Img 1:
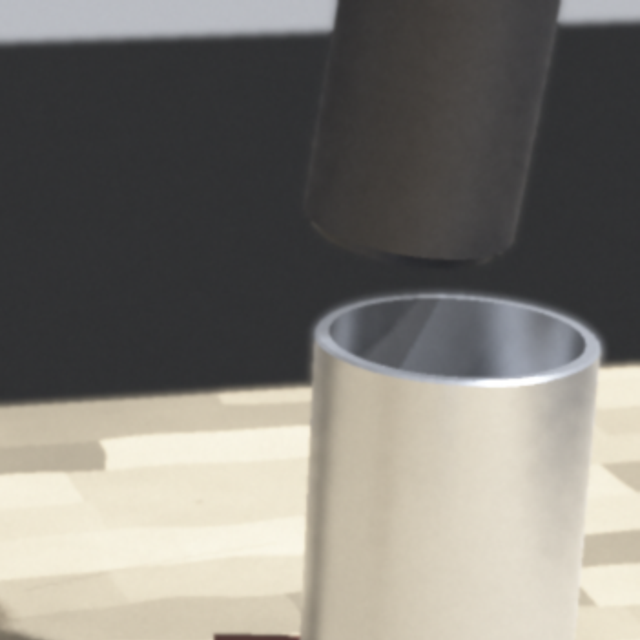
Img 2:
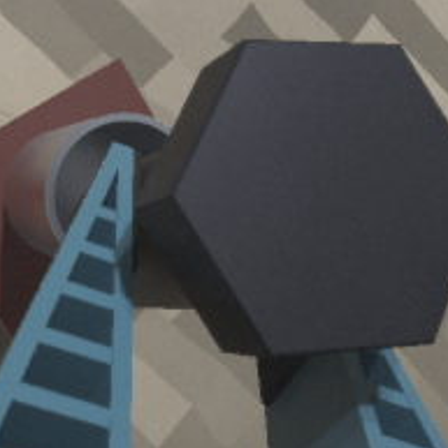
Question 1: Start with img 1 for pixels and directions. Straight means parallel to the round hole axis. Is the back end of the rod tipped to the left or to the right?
right

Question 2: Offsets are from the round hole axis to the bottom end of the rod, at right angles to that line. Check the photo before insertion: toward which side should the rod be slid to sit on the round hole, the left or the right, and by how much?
The right, 7.2 mm

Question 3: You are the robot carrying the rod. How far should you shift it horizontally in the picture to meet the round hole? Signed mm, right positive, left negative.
+7.2 mm

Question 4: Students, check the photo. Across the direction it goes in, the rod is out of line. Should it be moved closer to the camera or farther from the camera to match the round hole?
Closer

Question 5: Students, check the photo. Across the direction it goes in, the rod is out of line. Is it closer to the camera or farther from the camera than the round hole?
Farther

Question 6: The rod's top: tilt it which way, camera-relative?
Away from the camera.
